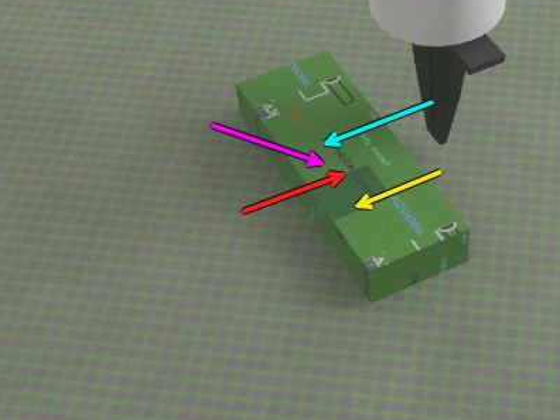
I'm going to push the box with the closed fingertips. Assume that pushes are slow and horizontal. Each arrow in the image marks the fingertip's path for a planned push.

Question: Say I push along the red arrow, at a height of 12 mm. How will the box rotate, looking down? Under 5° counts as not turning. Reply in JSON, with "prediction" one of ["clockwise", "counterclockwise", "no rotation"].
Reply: {"prediction": "no rotation"}

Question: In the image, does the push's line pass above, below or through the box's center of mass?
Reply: Through it

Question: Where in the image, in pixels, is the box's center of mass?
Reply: (347, 168)
